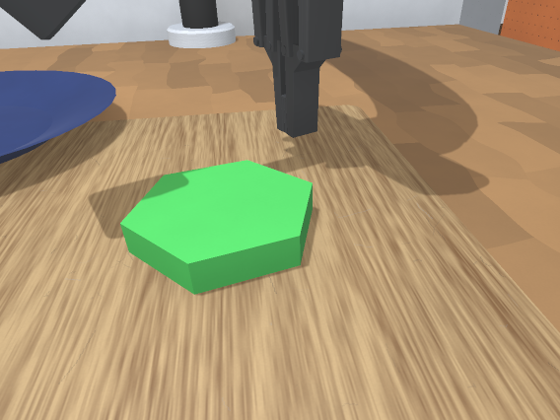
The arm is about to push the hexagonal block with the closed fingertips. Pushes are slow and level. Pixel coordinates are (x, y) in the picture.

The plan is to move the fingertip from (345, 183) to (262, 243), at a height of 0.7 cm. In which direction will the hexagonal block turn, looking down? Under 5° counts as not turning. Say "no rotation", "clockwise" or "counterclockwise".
clockwise
